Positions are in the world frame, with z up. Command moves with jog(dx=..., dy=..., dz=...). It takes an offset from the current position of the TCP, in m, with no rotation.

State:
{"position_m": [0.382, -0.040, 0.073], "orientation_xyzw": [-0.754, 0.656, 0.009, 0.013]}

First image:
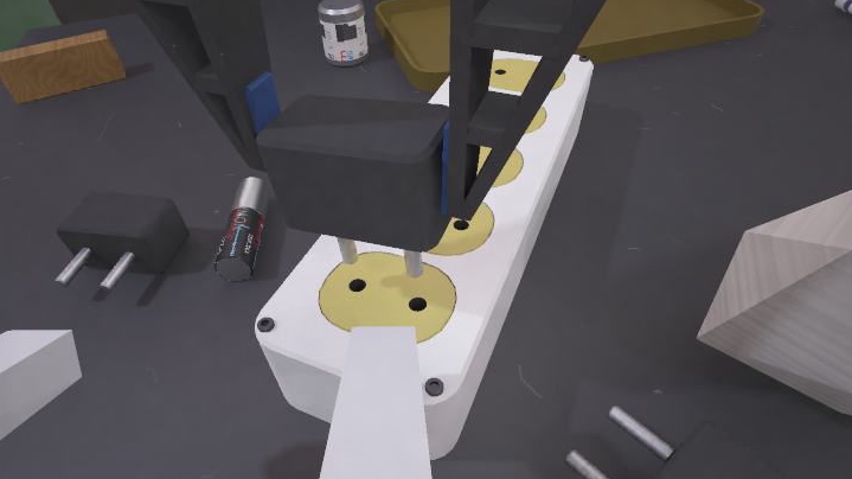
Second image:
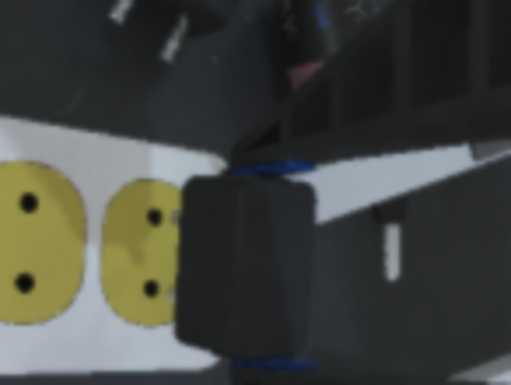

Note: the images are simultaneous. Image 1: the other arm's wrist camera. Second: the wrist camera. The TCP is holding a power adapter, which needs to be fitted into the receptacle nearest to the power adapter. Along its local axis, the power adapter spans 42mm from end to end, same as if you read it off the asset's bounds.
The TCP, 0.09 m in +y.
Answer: jog(dx=0.000, dy=0.090, dz=0.000)
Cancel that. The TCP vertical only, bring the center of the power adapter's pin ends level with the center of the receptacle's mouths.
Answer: jog(dx=0.000, dy=0.000, dz=-0.011)
